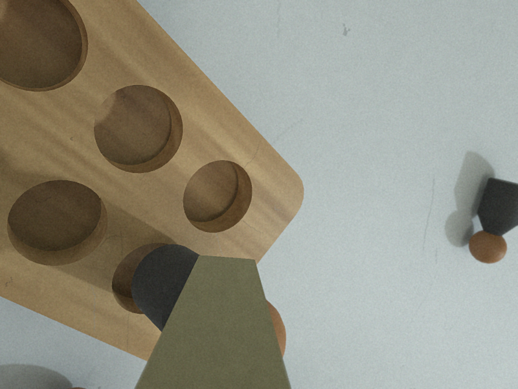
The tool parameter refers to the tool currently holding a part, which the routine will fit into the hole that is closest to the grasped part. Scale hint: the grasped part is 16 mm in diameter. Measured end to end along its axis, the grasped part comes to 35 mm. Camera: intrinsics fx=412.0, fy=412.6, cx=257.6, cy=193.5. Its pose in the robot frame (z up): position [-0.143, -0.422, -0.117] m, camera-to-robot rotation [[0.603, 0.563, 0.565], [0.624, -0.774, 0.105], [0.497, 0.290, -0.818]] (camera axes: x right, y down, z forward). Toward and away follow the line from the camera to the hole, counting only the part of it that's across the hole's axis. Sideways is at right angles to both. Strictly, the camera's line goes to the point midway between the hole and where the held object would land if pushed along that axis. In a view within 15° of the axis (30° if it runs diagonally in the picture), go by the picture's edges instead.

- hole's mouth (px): (152, 279)
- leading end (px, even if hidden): (167, 279)
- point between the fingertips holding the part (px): (222, 313)
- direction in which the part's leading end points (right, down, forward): [-0.59, -0.16, 0.79]
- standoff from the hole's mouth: 3.5 mm
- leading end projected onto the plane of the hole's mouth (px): (162, 272)
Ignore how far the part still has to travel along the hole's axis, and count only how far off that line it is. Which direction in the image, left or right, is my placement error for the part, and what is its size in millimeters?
Right, 2.5 mm
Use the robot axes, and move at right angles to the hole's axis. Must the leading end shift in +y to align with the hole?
no
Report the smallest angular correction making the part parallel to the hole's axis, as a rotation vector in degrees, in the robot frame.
[9, 0, 0]
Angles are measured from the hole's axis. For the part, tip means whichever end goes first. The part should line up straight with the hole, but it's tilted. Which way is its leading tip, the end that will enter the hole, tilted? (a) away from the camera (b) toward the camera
a
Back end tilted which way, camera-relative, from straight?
Toward the camera.
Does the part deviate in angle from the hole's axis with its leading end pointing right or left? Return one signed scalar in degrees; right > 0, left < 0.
-9
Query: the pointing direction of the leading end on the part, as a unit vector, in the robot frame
[-0.01, -0.16, -0.99]
